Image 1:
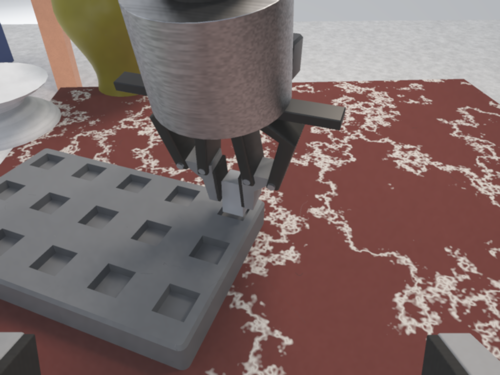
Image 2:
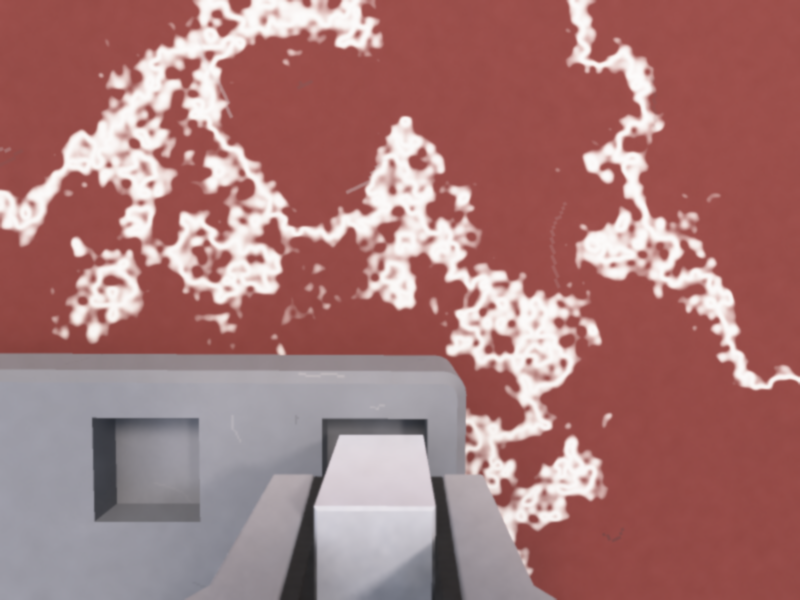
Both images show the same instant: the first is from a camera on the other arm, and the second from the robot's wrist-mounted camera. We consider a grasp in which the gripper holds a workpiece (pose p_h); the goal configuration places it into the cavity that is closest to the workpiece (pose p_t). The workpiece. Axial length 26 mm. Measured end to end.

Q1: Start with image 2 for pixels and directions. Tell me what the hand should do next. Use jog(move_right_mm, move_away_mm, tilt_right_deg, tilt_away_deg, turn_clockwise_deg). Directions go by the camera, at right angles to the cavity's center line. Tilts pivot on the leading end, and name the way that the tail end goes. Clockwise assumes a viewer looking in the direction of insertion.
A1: jog(-1.3, 0.0, 0, 0, 0)
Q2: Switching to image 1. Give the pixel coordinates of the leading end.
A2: (236, 208)
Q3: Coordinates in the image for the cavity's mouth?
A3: (235, 209)
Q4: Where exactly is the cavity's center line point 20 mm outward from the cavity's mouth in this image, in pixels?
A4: (234, 186)
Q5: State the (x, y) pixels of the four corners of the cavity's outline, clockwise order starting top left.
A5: (227, 198), (252, 204), (242, 221), (216, 214)
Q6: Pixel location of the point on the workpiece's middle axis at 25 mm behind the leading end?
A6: (236, 178)
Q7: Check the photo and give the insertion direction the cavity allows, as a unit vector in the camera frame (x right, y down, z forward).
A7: [-0.01, 0.80, 0.60]
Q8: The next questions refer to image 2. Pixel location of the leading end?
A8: (381, 474)
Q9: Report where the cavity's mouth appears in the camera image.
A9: (374, 470)
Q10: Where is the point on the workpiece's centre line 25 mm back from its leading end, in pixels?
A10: (375, 560)
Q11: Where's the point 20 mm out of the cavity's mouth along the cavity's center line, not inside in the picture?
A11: (368, 530)
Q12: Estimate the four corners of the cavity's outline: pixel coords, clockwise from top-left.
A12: (321, 418), (427, 418), (426, 522), (321, 522)
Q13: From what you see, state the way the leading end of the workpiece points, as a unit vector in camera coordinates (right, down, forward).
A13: [-0.01, -0.05, 1.00]
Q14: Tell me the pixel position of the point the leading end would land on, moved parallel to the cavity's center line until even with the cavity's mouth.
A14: (381, 471)
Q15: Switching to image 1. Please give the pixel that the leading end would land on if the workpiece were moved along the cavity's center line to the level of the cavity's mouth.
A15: (236, 209)
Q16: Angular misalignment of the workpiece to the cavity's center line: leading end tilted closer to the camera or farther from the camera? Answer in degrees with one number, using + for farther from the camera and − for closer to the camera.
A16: 0
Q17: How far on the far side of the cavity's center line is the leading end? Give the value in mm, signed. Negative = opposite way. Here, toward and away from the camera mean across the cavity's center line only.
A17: -0.6
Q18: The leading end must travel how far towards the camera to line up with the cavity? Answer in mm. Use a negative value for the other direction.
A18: -0.6
